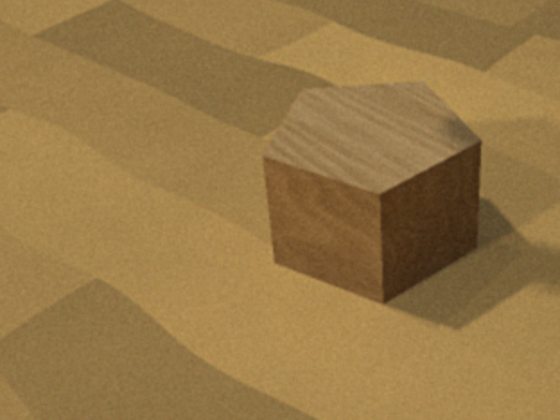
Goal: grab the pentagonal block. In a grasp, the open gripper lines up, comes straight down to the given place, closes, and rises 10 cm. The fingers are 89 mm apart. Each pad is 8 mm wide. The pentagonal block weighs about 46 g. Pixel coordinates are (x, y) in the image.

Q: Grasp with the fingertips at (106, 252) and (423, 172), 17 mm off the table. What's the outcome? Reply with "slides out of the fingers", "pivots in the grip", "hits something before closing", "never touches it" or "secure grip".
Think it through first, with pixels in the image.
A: Way in: a finger hits the pentagonal block at (423, 109).
Answer: hits something before closing
